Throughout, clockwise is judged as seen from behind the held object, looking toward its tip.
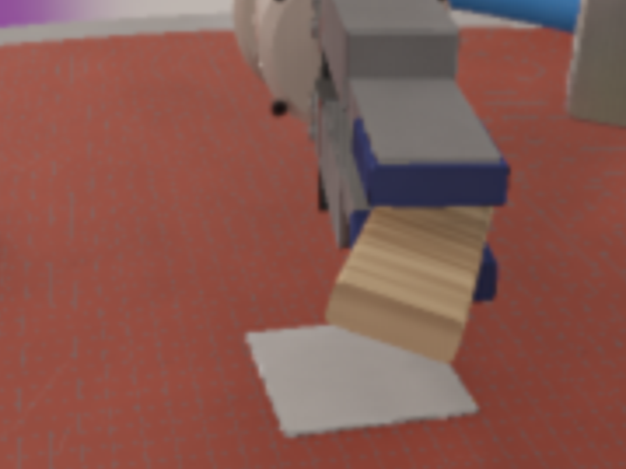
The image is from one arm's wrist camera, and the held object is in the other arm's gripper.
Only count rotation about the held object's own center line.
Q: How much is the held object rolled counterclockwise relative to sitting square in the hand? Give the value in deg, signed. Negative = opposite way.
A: 13
